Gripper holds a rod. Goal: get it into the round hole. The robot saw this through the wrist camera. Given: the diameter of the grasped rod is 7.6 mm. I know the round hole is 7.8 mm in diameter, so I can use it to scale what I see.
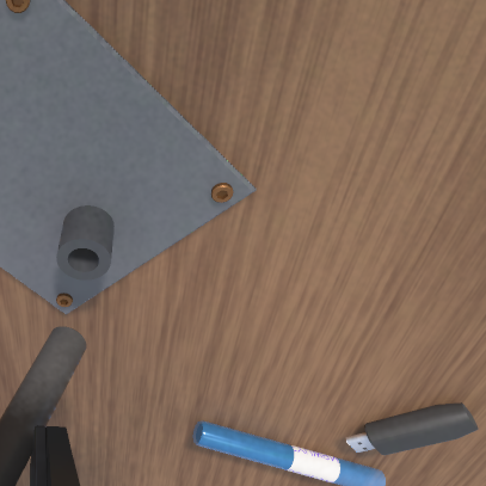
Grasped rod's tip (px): x=69, y=338
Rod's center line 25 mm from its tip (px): x=13, y=440
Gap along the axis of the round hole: 32.2 mm
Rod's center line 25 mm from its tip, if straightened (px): x=52, y=451
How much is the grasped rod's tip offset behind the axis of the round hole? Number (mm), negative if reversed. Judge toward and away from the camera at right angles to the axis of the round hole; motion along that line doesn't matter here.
-7.3
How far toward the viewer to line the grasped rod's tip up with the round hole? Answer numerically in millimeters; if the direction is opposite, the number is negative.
-7.3
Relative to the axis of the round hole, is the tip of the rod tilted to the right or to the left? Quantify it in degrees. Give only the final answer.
Right, 16°
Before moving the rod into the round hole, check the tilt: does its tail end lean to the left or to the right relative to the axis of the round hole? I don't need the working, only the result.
Left
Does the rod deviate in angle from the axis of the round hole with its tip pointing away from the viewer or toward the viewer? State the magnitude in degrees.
Toward, 1°
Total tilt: 16°
